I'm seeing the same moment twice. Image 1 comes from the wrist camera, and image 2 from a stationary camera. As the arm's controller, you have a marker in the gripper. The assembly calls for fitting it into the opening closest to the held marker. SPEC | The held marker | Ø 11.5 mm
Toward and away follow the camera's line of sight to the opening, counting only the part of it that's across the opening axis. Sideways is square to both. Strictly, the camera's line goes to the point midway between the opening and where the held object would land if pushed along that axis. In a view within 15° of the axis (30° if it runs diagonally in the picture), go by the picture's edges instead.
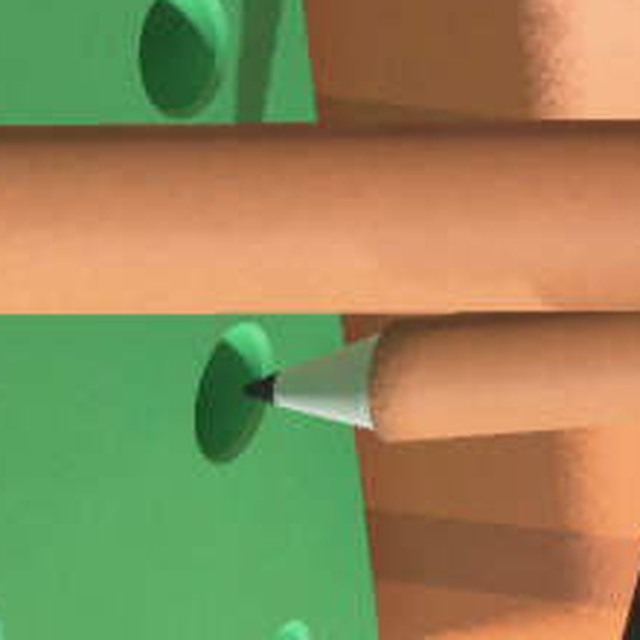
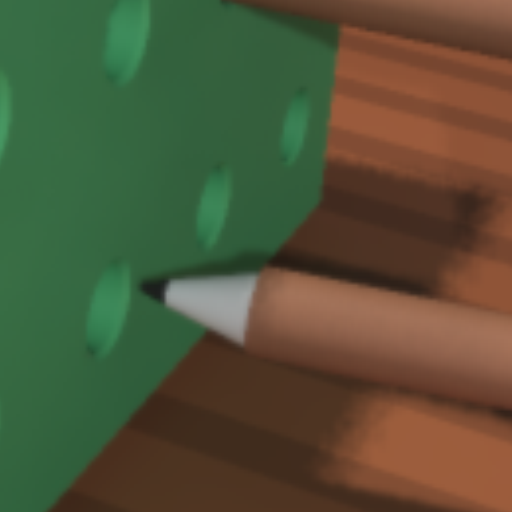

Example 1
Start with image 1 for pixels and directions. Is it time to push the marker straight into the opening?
No. Tilt the marker's rear end 4° down in the image and 3° away from the camera, pivoting on its leading end. Shift the marker 3.8 mm away from the camera. Then slide it straight in.
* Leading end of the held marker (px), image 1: [246, 390]
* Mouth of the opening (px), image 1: [235, 391]
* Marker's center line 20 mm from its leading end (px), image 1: [440, 375]
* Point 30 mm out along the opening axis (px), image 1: [522, 390]
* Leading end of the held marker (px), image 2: [140, 286]
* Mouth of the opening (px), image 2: [109, 309]
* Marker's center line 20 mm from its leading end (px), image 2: [292, 317]
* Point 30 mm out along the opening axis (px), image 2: [332, 365]
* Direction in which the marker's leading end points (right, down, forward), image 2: [-0.97, -0.19, 0.14]
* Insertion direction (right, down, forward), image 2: [-0.95, -0.23, 0.21]
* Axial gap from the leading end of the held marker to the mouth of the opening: 3.2 mm
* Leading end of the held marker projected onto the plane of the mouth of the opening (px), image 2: [117, 281]
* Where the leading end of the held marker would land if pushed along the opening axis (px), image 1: [215, 390]
